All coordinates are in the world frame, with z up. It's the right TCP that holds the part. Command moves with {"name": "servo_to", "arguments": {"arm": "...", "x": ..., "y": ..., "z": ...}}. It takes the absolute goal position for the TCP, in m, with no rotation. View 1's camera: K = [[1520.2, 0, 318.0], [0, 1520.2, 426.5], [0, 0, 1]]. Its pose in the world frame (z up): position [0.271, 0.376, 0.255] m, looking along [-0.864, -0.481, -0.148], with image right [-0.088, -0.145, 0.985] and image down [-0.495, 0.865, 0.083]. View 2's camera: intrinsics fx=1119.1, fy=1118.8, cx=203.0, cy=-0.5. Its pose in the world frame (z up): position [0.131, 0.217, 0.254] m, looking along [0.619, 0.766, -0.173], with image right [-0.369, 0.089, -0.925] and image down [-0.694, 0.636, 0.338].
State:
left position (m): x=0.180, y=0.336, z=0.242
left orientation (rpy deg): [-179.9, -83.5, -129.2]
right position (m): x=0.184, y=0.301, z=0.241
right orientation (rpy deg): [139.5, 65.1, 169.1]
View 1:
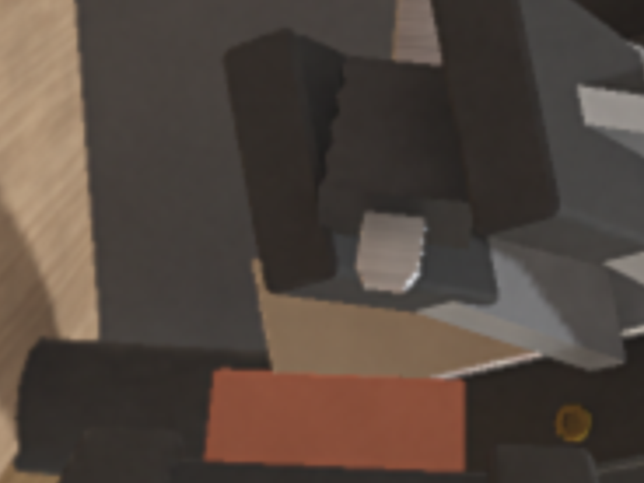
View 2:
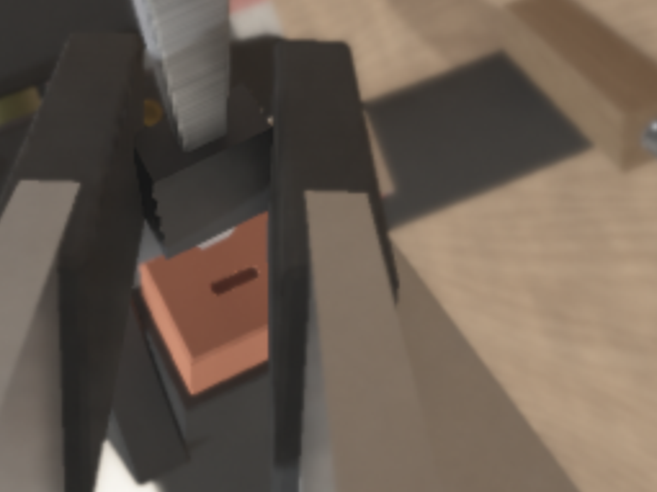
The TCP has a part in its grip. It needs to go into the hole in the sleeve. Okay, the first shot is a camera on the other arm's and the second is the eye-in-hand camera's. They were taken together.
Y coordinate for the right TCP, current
0.301

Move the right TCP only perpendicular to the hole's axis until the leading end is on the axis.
{"name": "servo_to", "arguments": {"arm": "right", "x": 0.185, "y": 0.301, "z": 0.238}}

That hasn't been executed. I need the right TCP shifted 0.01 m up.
{"name": "servo_to", "arguments": {"arm": "right", "x": 0.184, "y": 0.301, "z": 0.251}}

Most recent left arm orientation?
[-179.9, -83.5, -129.2]
